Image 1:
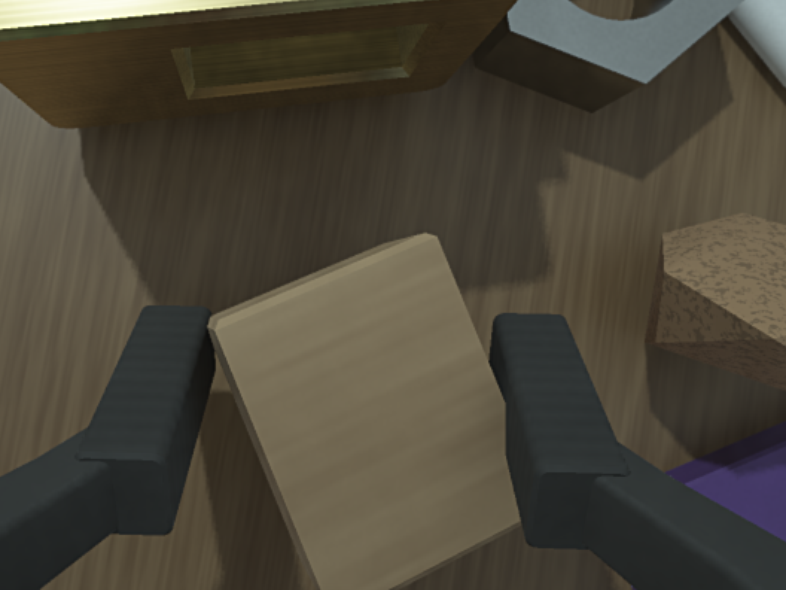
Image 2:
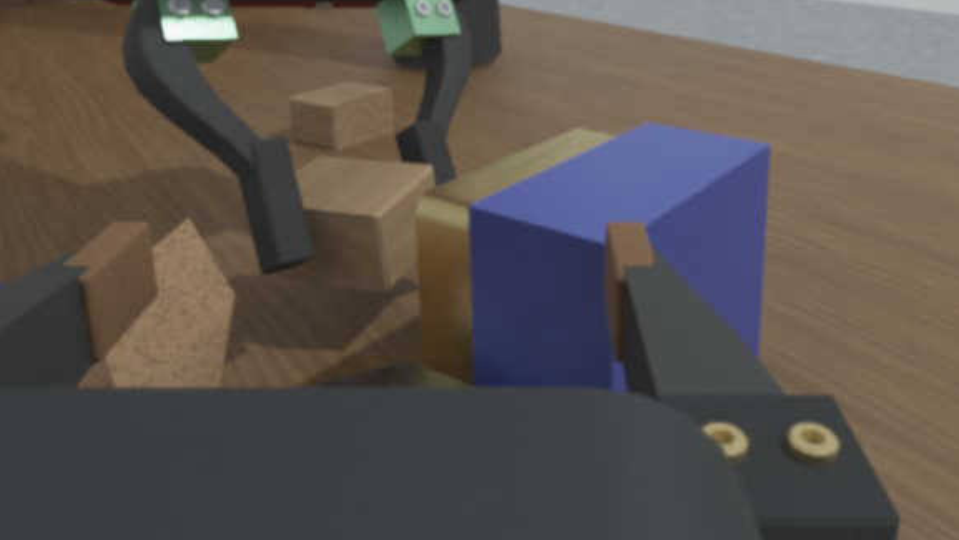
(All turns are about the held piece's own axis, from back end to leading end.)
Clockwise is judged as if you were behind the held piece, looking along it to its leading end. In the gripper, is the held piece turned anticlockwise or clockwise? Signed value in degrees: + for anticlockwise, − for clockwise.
-15
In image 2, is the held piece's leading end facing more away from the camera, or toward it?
toward
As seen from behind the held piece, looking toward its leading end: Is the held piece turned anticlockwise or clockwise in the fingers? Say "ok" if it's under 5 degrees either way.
clockwise
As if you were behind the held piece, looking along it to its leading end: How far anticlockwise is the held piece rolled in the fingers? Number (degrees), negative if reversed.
-15
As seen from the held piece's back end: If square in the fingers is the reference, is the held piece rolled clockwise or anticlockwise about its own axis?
clockwise
